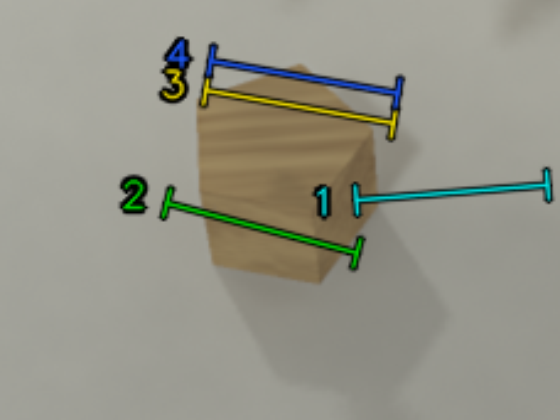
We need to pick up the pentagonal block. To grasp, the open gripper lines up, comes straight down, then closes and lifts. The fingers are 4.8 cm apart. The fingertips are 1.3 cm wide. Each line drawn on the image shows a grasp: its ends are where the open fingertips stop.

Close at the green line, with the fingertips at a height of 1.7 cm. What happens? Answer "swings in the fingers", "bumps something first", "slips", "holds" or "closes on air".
holds
